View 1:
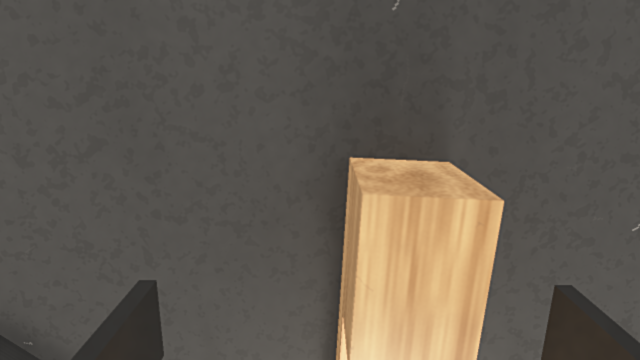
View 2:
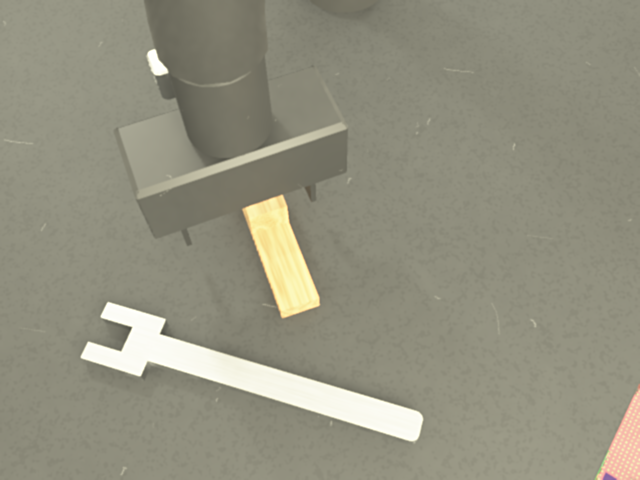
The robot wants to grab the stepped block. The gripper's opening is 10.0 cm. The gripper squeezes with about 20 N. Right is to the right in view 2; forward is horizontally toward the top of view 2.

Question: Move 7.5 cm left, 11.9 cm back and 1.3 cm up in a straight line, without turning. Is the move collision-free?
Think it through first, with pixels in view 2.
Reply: Path of the gripper's tip: [248, 212] to [131, 349]
Height above the table: 3.1 cm to 4.4 cm
After 2.7 cm, a finger hits the stepped block at [283, 199].
Answer: No
